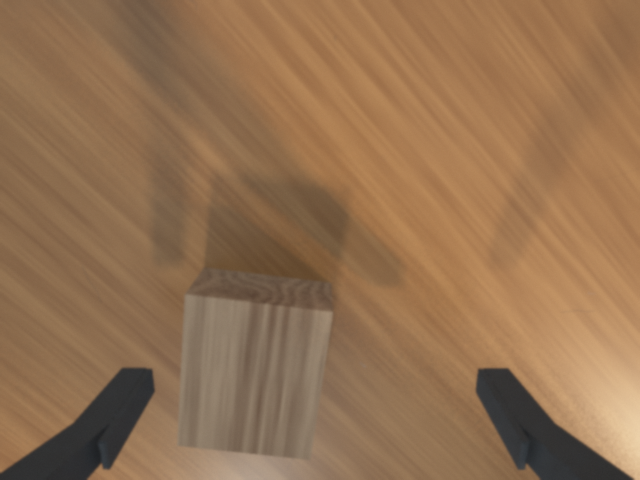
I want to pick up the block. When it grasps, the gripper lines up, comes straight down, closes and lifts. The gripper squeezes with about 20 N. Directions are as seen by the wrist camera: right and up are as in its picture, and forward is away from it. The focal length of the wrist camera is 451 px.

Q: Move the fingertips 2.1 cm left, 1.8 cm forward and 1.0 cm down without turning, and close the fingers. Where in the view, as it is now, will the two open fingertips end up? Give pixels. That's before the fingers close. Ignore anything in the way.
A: [114, 391] and [402, 391]

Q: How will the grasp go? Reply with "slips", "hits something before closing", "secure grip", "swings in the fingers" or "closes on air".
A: secure grip
